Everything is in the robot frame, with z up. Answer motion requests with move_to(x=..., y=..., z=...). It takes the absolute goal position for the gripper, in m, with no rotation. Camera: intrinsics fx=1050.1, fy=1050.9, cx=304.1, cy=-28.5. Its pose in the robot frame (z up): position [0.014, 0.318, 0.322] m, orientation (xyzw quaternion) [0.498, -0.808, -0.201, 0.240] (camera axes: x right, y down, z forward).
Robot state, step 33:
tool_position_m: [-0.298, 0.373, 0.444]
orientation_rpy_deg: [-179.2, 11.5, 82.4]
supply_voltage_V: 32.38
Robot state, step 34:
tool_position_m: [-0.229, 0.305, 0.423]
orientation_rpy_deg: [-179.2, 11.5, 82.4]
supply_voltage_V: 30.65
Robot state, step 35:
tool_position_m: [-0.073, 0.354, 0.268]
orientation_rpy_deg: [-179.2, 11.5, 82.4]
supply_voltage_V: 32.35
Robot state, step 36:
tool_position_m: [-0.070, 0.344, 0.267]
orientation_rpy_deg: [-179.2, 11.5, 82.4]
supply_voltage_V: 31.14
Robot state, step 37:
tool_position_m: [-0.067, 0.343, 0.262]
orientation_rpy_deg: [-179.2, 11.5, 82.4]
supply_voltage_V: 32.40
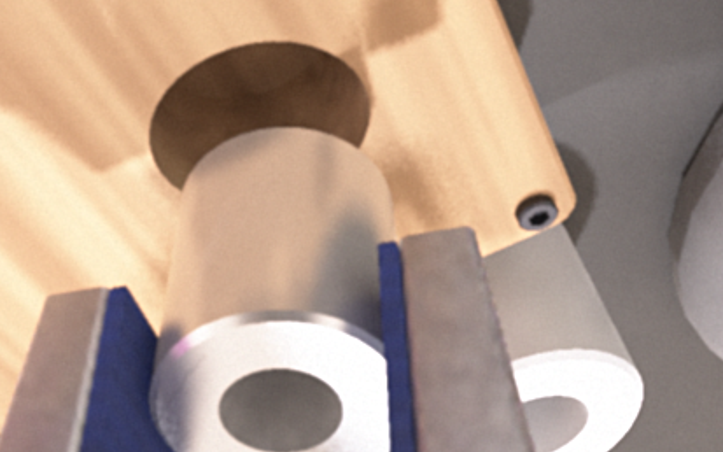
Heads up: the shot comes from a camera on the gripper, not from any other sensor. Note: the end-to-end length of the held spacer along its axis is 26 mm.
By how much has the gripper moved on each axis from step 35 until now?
[0.006, -0.011, -0.006]

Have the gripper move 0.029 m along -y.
move_to(x=-0.067, y=0.314, z=0.262)
